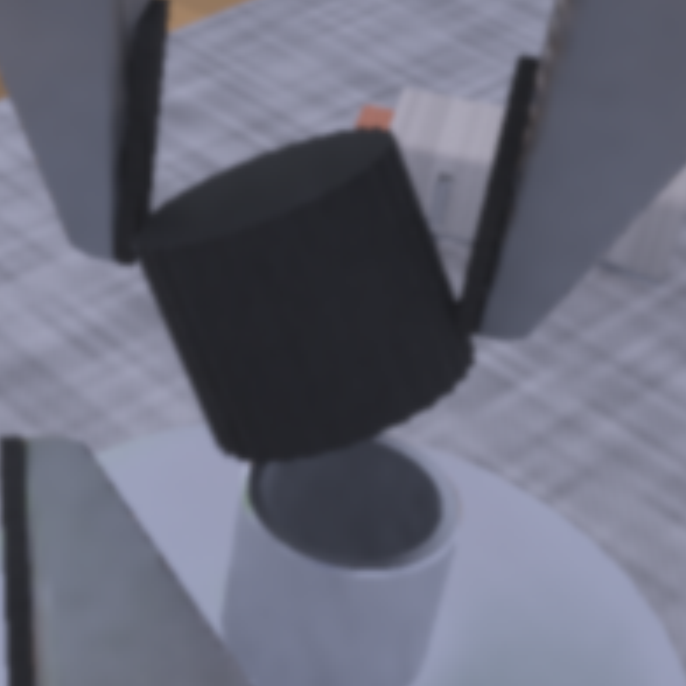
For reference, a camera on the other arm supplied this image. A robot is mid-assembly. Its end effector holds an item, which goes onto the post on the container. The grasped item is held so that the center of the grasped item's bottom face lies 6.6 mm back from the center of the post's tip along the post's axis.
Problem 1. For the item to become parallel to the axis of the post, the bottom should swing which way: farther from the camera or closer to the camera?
Farther

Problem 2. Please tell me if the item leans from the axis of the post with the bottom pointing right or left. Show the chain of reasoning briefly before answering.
Bottom at x=342, y=395
10 mm back along its center line: x=301, y=292
If it were straight, that would be at x=360, y=303
The difference has a component of 61.0 px left
At about 12.2 px/mm, that's 61.0 / 12.2 = 5.0 mm
Its back end leans asin(5.0 / 10) = 30° that way, so its bottom points right
=> Right

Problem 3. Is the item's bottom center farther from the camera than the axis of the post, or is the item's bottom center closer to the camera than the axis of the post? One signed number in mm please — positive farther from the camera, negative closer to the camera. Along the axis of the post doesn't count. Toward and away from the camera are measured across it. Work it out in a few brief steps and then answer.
Bottom at x=342, y=395, post at x=351, y=494
Gap along the axis ≈ 6.6 mm
Pushed straight on, it lands at x=331, y=451
Its miss has a component of 38.3 px farther from the camera
Scale that way ≈ 7.63 px/mm
Offset = 38.3 / 7.63 = 5.0 mm
=> 5.0
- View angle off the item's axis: 69 deg
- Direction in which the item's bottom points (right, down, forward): [0.41, 0.88, 0.26]
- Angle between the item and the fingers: 33 deg
